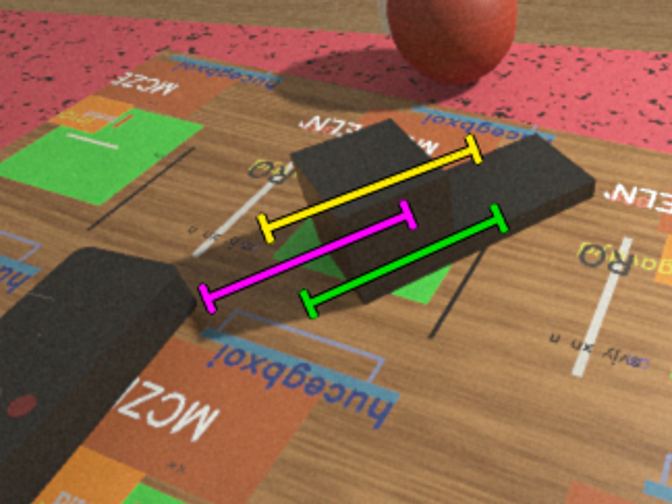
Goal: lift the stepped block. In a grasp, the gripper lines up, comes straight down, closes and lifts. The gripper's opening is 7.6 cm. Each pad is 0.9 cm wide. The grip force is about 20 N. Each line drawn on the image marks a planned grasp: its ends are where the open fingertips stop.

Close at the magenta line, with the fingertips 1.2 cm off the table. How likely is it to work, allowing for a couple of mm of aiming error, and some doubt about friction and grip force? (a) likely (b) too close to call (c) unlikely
c
